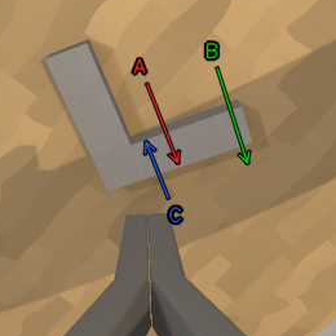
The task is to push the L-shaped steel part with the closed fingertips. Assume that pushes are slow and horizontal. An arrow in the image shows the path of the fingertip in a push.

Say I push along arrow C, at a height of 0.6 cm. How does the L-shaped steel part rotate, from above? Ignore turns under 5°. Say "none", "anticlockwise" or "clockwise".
none
